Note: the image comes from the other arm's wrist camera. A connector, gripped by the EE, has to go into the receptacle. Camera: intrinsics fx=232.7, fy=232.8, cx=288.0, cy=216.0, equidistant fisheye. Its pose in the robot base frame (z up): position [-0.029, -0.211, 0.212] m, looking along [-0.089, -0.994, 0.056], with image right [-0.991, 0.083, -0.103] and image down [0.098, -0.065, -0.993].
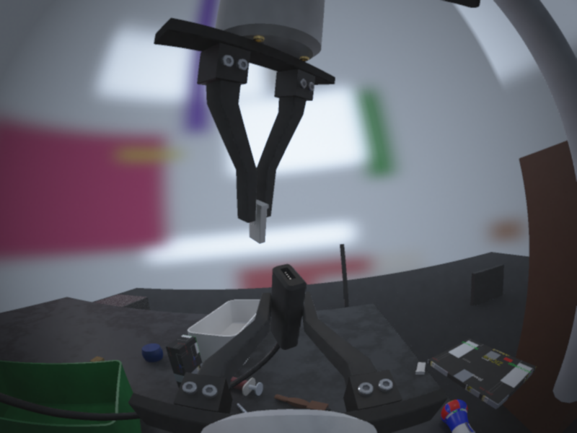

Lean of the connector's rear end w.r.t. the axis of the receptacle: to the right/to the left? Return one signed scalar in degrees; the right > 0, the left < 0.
1
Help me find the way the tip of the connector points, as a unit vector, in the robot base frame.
[0.15, -0.41, -0.90]
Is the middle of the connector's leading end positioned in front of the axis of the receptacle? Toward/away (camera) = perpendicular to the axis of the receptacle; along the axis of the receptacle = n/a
no
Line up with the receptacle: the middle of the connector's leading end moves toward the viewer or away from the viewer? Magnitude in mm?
17 mm toward
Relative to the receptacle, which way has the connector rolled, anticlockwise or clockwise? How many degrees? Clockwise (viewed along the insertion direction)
17 deg anticlockwise
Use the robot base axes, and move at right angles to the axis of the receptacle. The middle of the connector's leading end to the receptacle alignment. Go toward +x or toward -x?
-x
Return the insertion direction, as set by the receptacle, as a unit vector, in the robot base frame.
[0.12, -0.44, -0.89]
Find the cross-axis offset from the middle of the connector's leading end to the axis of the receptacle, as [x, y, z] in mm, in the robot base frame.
[-17.2, 15.6, -10.1]
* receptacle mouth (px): (287, 273)
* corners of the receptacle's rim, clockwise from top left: (279, 268), (287, 267), (296, 278), (288, 280)
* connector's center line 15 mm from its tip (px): (257, 216)
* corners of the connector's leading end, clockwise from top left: (248, 237), (254, 235), (265, 242), (259, 244)
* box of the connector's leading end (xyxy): [248, 235, 265, 244]
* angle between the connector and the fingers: 0 deg
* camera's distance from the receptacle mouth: 13.2 cm
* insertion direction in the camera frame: [-0.07, 0.92, 0.38]
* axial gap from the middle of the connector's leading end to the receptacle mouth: 11 mm
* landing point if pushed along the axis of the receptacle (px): (256, 256)
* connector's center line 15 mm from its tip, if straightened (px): (257, 216)
